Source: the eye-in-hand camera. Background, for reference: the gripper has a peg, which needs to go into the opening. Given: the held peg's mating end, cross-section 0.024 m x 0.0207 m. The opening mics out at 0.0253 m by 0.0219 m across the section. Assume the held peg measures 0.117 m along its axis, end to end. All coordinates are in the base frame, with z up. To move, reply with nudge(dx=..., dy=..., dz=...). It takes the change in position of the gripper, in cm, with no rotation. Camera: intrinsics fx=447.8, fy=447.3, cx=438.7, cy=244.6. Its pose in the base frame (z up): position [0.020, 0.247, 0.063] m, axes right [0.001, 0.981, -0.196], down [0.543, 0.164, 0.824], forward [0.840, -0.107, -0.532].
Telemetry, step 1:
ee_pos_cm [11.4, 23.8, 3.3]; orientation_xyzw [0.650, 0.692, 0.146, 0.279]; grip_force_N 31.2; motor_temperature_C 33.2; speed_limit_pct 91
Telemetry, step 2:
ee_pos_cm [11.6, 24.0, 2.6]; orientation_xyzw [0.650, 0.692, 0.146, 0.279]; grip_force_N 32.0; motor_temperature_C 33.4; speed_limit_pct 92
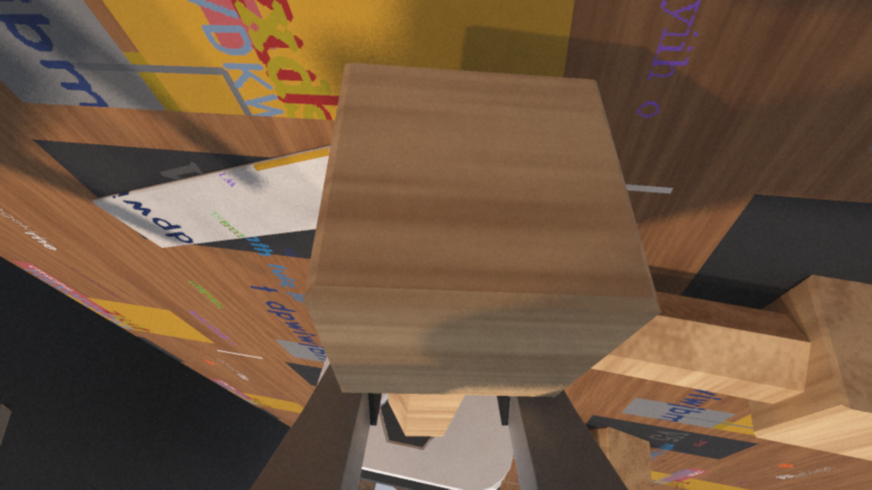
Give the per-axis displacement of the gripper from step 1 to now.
[0.2, 0.2, -0.7]

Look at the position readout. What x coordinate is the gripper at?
11.6
